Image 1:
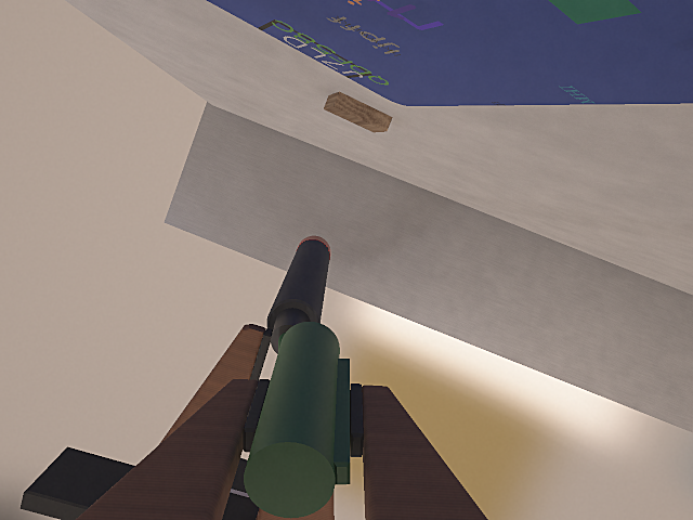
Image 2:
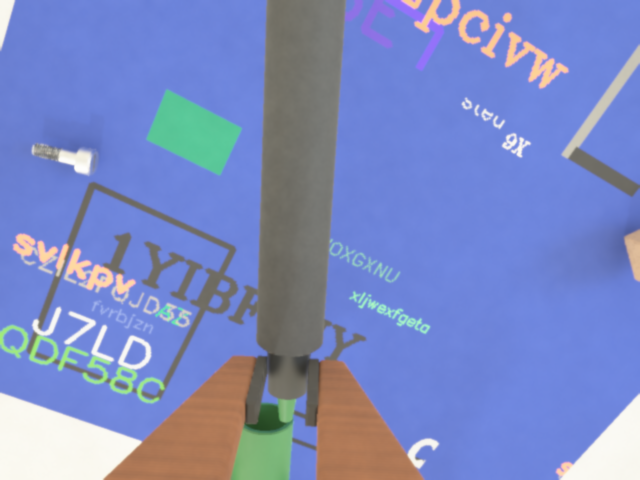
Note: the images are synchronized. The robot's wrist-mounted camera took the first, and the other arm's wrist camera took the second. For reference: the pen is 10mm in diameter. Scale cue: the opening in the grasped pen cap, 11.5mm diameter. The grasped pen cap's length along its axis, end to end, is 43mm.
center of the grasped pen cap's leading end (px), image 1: (310, 348)
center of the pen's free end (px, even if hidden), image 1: (284, 353)
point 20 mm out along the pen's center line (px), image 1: (272, 395)
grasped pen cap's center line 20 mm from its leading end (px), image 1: (302, 395)
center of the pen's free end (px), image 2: (285, 418)
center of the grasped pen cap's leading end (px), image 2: (265, 417)
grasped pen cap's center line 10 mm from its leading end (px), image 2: (262, 454)
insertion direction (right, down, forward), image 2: [0.06, -0.97, -0.24]
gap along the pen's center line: 0.0033 m
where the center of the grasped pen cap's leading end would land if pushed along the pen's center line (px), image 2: (265, 405)
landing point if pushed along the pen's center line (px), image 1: (311, 342)
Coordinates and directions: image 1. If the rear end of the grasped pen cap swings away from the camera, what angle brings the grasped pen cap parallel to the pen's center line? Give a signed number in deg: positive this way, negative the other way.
-3
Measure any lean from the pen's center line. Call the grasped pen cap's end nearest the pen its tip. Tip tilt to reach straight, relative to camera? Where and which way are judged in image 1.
3° away from the camera.
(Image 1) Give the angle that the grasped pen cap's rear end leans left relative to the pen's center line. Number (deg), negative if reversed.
-1
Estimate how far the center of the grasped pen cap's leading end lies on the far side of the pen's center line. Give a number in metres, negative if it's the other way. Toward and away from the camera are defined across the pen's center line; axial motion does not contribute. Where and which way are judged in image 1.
-0.0043
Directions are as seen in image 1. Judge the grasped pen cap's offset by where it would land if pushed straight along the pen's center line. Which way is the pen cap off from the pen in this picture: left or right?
right
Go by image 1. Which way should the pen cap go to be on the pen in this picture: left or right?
left
